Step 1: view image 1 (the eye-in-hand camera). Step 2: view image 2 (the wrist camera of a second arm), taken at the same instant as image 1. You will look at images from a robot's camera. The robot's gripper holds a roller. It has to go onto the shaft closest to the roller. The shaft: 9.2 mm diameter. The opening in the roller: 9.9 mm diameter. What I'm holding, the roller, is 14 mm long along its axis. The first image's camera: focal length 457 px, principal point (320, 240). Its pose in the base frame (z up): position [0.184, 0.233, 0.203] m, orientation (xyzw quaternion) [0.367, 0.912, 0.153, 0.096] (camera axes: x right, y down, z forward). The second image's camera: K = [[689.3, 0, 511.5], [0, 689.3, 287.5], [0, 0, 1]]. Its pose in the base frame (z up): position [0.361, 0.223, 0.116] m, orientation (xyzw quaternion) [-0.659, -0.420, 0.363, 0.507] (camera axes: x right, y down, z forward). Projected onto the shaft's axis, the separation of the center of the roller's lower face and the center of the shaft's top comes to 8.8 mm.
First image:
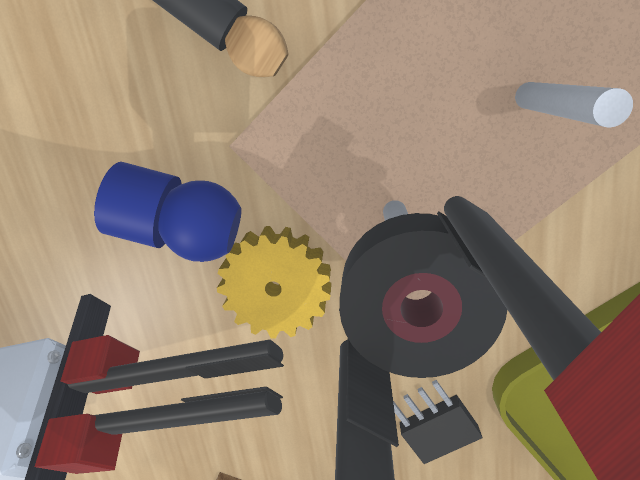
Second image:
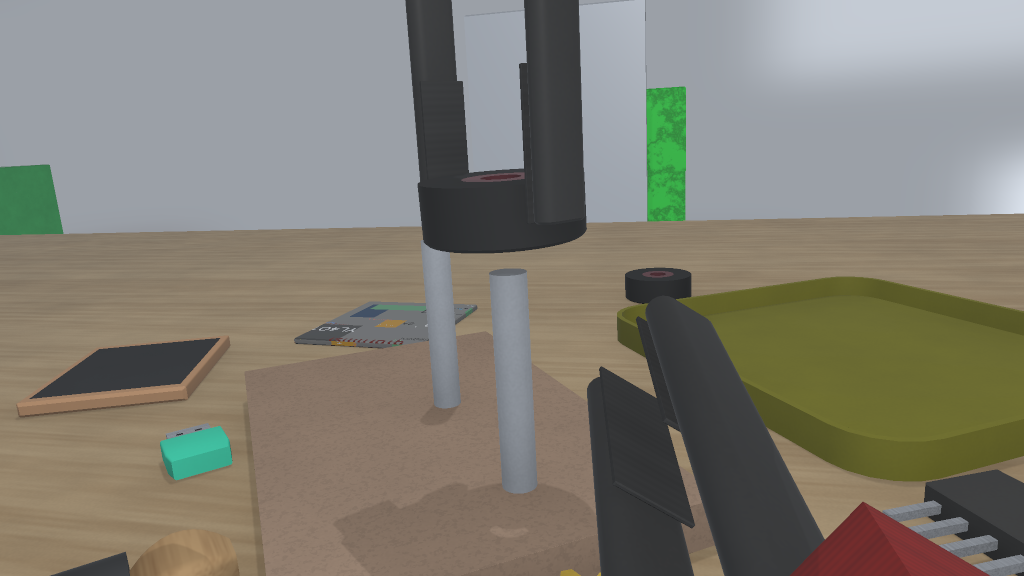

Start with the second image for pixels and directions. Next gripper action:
It's lined up and straight, so push it straight on.
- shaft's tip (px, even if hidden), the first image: (412, 269)
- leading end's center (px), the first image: (416, 282)
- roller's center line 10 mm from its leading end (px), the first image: (419, 300)
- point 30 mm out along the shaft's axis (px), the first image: (429, 325)
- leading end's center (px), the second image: (505, 236)
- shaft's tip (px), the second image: (508, 272)
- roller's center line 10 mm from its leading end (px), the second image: (502, 195)
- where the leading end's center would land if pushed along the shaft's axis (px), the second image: (507, 272)
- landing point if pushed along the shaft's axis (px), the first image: (411, 269)
